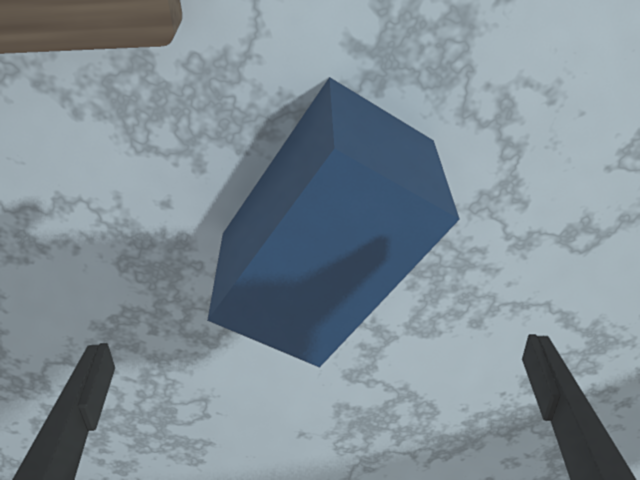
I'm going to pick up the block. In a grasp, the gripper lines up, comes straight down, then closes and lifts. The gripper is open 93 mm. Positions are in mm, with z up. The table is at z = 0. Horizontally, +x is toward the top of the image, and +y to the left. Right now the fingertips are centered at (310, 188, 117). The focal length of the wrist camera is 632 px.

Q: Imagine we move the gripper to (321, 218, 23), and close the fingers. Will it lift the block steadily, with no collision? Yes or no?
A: No

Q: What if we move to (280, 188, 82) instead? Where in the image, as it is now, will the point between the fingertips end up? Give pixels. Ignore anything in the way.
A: (317, 329)

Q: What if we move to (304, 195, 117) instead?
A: (286, 367)

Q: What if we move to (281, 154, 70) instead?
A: (425, 299)

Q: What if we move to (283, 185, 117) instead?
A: (332, 424)
